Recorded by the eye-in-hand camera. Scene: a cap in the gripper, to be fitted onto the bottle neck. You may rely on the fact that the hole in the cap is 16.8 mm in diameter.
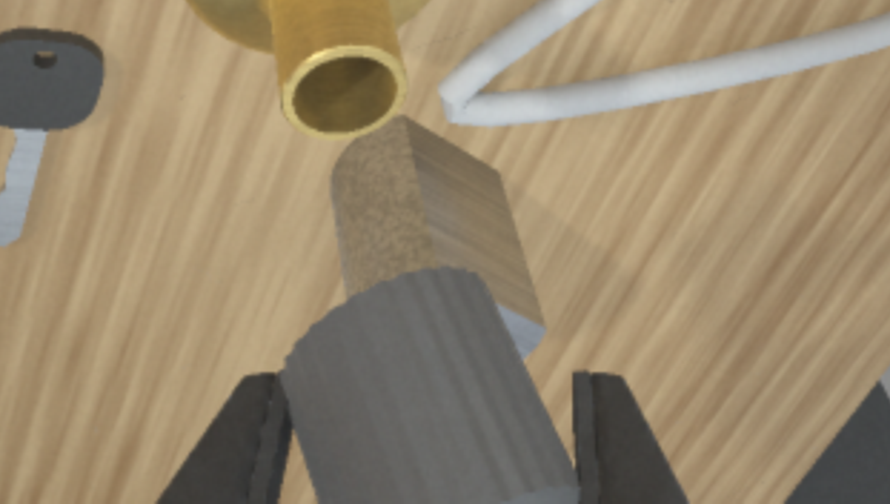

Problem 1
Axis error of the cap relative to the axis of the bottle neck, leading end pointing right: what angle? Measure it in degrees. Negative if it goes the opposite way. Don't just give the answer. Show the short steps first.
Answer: Leading end at (387, 337)
10 mm back along its center line: (424, 431)
If it were straight, that would be at (403, 431)
The difference has a component of 20.8 px right
At about 10.79 px/mm, that's 20.8 / 10.79 = 1.9 mm
Its tail end leans asin(1.9 / 10) = 11° that way, so its leading end points left
Answer: -11

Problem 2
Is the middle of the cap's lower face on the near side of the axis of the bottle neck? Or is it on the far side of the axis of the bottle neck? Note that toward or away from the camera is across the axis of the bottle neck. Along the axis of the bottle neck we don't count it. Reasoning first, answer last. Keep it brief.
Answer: Leading end at (387, 337), bottle neck at (345, 95)
Gap along the axis ≈ 30.6 mm
Pushed straight on, it lands at (348, 116)
Its miss has a component of 21.1 px to the far side
Scale that way ≈ 5.9 px/mm
Offset = 21.1 / 5.9 = 3.6 mm
Answer: far side

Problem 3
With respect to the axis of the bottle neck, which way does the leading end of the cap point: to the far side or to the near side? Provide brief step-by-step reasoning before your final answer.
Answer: If it were straight, the cap would be seen about 56° from end-on
It's seen about 65° from end-on
Its tail end leans 65 - 56 = 9° to the far side, so its leading end points to the near side
Answer: near side

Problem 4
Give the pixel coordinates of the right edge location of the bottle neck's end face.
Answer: (408, 81)

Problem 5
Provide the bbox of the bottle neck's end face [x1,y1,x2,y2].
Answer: [280, 46, 408, 141]

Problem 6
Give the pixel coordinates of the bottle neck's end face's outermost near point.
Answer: (337, 48)

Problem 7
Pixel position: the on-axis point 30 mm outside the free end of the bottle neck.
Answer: (383, 310)

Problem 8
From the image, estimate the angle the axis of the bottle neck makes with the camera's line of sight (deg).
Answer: 45°

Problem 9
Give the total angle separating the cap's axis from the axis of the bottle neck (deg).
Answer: 14°
